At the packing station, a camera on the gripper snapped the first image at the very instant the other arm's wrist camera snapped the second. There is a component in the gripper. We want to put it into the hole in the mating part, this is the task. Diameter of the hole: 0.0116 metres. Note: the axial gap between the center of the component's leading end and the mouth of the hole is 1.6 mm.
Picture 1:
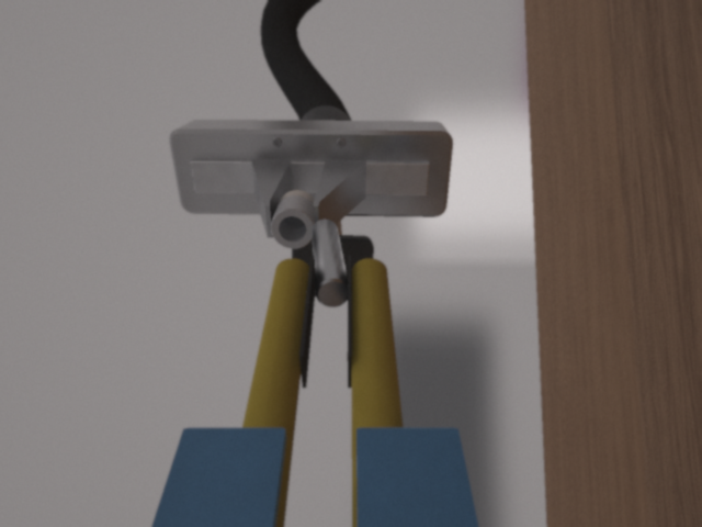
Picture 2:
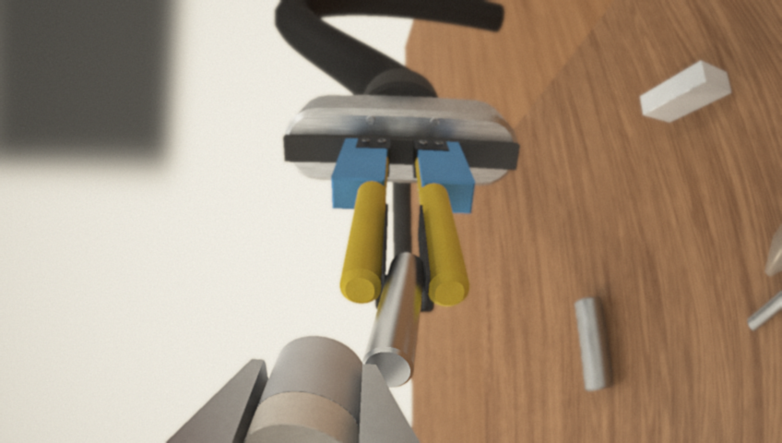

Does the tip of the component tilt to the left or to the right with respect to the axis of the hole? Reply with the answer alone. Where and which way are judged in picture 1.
Left
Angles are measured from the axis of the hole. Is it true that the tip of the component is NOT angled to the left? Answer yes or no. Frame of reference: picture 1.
no
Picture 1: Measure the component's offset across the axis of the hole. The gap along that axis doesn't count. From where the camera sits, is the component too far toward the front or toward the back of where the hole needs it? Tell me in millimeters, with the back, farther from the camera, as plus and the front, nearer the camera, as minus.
-3 mm
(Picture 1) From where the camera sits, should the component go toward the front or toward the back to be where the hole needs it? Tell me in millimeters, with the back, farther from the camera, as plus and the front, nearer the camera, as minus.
+3 mm
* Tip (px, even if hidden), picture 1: (324, 230)
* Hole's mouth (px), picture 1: (292, 229)
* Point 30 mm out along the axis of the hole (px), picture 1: (283, 262)
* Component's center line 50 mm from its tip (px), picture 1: (333, 293)
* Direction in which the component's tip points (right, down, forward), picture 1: [-0.10, -0.46, 0.88]
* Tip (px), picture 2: (387, 370)
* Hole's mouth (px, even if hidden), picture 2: (320, 371)
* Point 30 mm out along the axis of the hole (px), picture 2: (337, 300)
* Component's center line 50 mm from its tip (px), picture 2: (407, 268)
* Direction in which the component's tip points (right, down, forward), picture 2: [-0.11, 0.31, -0.94]
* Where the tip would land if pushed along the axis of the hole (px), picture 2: (387, 375)
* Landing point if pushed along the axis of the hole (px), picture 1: (324, 229)
